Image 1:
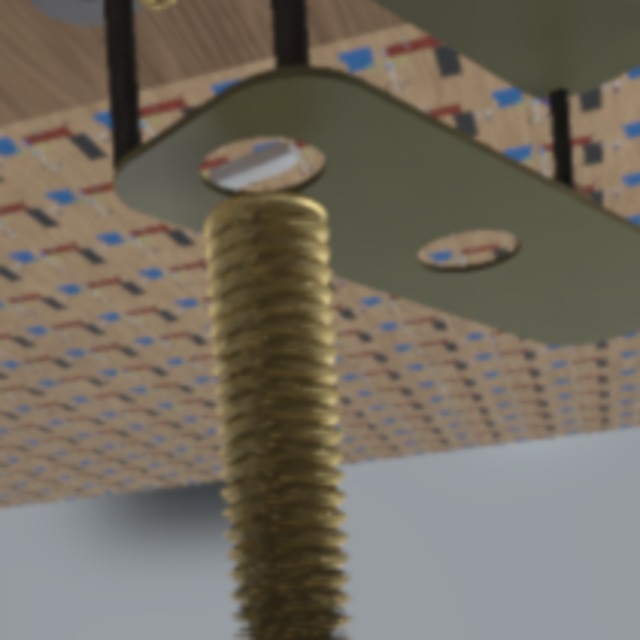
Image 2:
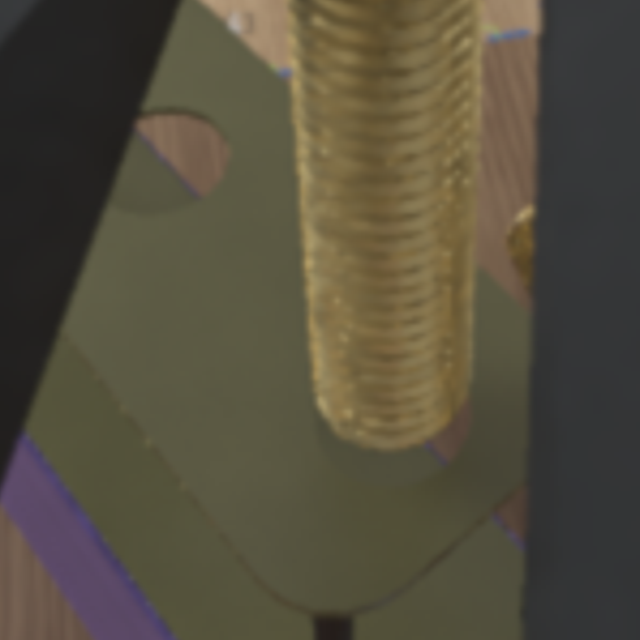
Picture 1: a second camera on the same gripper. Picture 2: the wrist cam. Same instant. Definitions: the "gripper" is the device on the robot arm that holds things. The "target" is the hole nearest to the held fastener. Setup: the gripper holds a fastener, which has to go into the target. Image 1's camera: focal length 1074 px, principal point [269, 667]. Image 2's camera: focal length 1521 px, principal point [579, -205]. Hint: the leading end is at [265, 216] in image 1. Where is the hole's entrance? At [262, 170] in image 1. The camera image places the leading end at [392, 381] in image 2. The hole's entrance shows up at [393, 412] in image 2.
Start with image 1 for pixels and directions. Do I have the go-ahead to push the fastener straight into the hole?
Yes. It's lined up and straight, so slide it straight in.
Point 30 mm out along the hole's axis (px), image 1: [274, 358]
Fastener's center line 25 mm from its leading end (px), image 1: [276, 373]
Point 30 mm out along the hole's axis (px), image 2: [391, 275]
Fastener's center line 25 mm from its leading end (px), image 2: [390, 263]
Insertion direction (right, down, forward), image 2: [-0.07, 0.79, 0.61]
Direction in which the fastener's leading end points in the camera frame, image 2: [-0.06, 0.79, 0.61]
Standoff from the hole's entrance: 7.4 mm
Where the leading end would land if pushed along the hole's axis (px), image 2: [393, 412]
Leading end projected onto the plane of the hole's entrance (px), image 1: [262, 170]
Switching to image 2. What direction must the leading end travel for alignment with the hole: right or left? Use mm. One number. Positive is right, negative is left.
0.0
